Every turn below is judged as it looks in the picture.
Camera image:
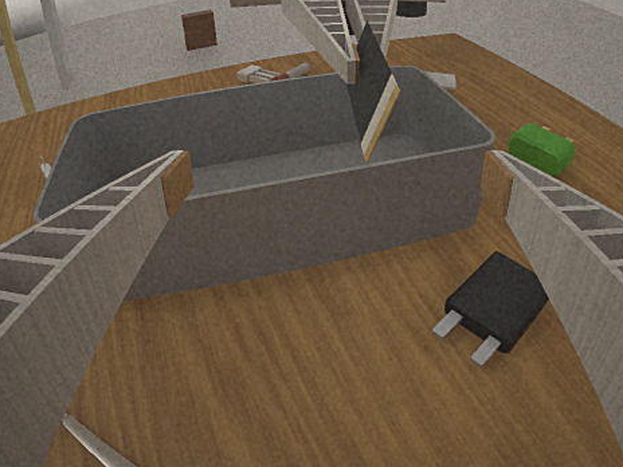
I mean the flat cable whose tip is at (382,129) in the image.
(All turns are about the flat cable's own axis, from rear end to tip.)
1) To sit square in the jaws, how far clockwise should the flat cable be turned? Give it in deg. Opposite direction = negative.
-18
